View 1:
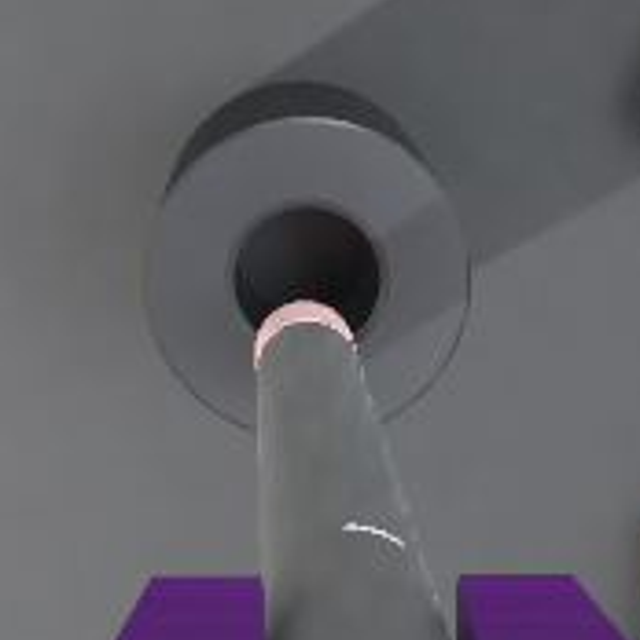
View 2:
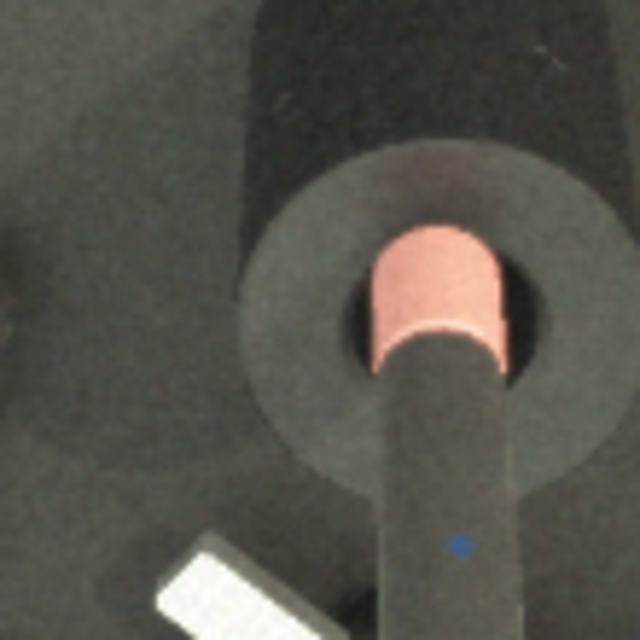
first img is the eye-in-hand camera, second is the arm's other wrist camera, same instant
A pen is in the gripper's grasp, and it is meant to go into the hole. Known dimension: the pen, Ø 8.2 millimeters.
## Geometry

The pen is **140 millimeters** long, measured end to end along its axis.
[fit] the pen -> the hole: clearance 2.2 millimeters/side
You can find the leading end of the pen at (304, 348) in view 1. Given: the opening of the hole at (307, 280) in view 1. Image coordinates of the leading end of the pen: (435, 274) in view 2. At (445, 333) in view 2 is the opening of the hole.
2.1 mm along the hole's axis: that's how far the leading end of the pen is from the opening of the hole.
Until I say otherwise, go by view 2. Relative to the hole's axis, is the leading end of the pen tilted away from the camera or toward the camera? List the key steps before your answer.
If it were straight, the pen would be seen about 27° from end-on
It's seen about 29° from end-on
Its back end leans 29 - 27 = 2° away from the camera, so its leading end points toward the camera
Final answer: Toward

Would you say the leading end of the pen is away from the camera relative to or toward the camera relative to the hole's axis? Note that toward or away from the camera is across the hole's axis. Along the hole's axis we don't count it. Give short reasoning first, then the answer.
Leading end at (435, 274), hole at (445, 333)
Gap along the axis ≈ 2.1 mm
Pushed straight in, it lands at (435, 260)
Its miss has a component of 73.0 px toward the camera
Scale that way ≈ 13.47 px/mm
Offset = 73.0 / 13.47 = 5.4 mm
Final answer: Toward

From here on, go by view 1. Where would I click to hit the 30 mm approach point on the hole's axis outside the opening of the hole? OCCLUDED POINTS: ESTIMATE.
(313, 343)

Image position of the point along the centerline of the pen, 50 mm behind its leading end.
(322, 456)

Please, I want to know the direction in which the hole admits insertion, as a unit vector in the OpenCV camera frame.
[0.02, -0.08, 1.00]

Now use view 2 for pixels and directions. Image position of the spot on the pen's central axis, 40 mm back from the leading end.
(450, 618)

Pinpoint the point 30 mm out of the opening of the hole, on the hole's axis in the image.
(457, 563)

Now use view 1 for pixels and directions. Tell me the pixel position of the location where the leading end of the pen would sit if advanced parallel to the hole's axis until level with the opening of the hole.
(303, 343)

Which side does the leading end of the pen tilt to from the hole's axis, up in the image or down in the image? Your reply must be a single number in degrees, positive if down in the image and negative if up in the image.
3

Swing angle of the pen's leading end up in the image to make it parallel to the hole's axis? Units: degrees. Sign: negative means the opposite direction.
3
